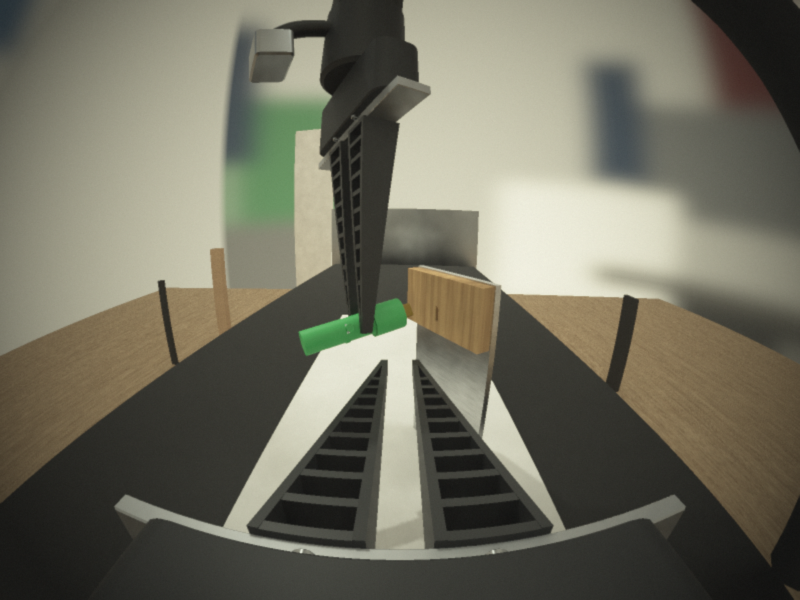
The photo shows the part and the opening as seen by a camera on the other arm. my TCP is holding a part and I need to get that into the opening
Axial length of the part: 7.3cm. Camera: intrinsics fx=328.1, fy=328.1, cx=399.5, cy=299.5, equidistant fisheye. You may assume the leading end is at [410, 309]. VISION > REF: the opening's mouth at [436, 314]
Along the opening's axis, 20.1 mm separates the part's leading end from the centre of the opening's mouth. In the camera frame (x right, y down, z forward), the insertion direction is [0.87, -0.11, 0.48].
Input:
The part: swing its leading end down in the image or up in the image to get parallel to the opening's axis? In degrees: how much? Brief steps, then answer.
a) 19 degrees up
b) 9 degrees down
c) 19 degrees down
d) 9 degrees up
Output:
Leading end at [410, 309]
50 mm back along its center line: [339, 332]
If it were straight, that would be at [337, 319]
The difference has a component of 12.9 px down in the image
At about 1.69 px/mm, that's 12.9 / 1.69 = 7.6 mm
Its rear end leans asin(7.6 / 50) = 9° that way, so its leading end points up in the image
Answer: b

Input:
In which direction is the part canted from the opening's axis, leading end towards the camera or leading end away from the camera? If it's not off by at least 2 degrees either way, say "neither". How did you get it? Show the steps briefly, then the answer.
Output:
If it were straight, the part would be seen about 60° from end-on
It's seen about 63° from end-on
Its rear end leans 63 - 60 = 3° away from the camera, so its leading end points towards the camera
Answer: Towards

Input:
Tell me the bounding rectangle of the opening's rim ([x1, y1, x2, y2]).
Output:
[434, 307, 438, 321]

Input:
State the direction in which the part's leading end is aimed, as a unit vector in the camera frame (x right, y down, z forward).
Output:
[0.87, -0.26, 0.43]

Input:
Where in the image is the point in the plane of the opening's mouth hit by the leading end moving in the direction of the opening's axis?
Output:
[436, 305]

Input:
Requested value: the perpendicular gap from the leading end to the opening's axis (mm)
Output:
5.9
